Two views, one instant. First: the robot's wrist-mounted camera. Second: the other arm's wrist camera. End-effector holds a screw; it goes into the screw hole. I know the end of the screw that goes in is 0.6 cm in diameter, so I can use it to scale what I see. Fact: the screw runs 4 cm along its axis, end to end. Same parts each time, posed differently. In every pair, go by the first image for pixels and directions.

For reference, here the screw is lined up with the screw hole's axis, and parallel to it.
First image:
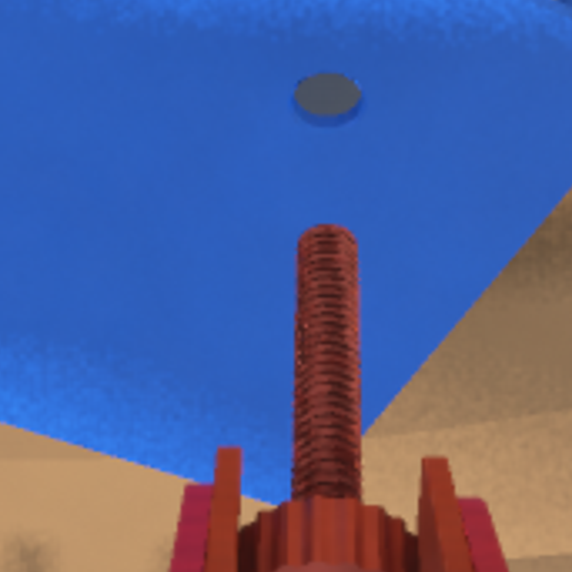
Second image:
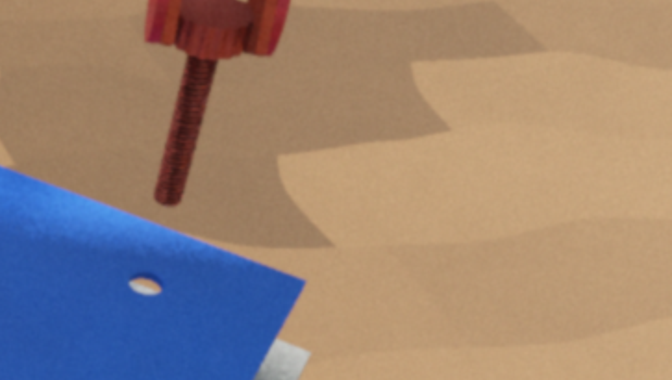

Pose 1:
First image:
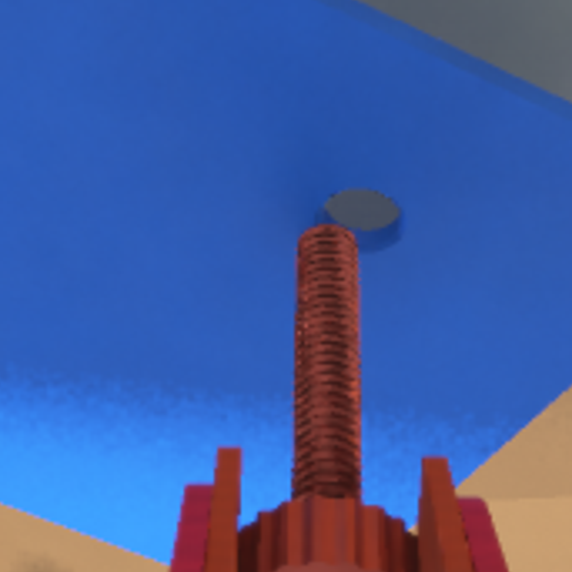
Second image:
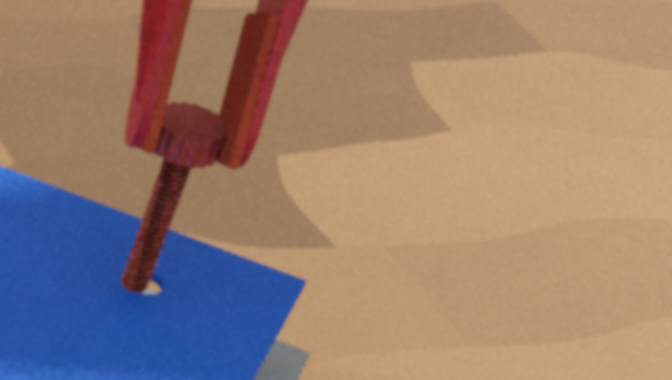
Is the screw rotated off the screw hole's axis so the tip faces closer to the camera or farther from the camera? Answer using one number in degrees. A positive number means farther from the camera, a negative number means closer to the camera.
2
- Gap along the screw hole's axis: 0.1 cm

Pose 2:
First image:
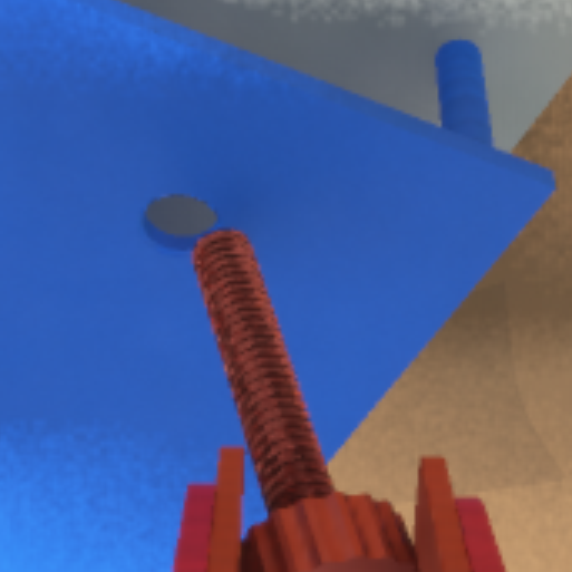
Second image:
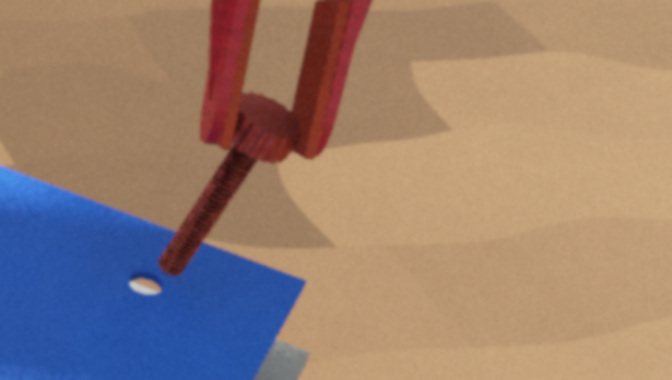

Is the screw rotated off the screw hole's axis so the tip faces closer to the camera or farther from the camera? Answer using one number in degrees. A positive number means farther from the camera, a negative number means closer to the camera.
1
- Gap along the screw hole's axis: 0.4 cm

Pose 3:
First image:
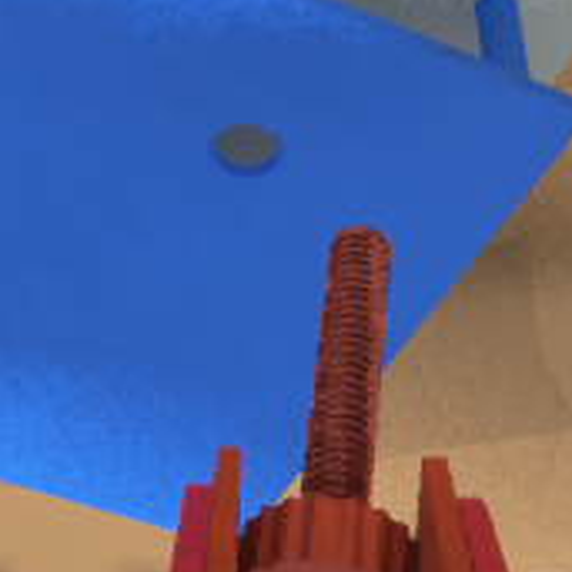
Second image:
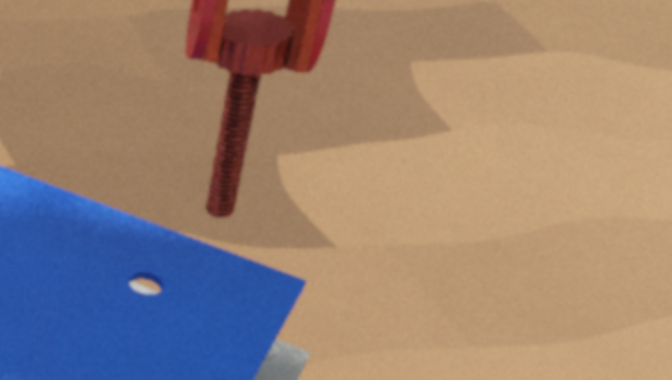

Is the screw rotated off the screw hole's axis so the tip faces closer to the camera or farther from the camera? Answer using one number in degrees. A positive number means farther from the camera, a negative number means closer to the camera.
0
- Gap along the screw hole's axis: 1.8 cm
